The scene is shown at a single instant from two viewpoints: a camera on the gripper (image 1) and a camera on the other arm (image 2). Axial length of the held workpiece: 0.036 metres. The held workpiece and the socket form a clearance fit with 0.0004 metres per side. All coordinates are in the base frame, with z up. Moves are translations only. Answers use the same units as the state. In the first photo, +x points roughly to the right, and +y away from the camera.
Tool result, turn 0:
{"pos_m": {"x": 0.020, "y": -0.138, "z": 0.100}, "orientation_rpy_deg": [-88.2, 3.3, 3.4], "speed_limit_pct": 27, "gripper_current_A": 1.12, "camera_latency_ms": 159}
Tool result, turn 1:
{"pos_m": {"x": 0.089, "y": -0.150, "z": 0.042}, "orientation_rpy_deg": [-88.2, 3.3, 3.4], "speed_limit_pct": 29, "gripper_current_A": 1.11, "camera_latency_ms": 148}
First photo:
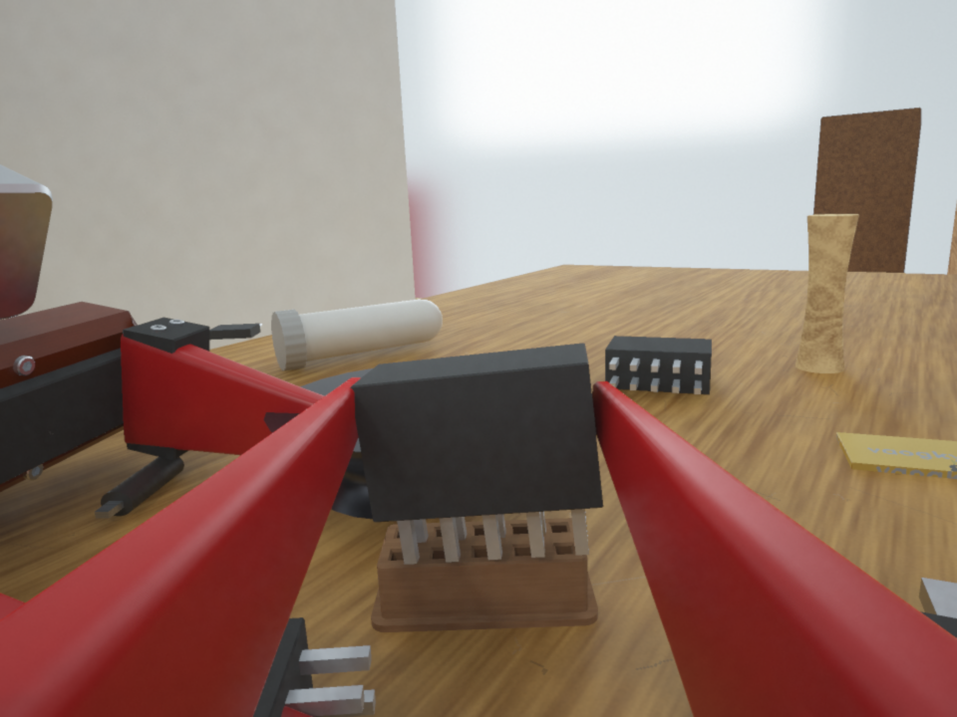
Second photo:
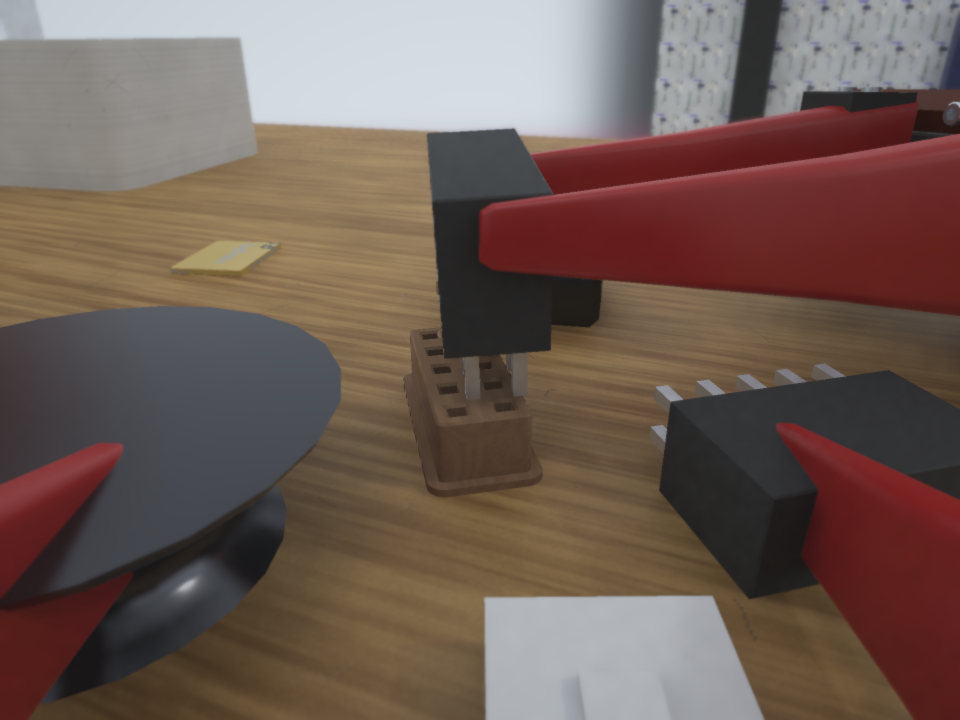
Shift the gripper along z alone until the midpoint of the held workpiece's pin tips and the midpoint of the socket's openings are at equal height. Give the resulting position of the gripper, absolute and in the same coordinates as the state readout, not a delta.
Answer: {"x": 0.089, "y": -0.150, "z": 0.040}
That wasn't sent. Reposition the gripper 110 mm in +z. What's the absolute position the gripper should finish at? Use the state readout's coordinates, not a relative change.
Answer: {"x": 0.089, "y": -0.150, "z": 0.152}
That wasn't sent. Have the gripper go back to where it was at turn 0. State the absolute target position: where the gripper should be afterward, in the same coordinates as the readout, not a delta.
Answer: {"x": 0.020, "y": -0.138, "z": 0.100}
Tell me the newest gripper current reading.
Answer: 1.11 A
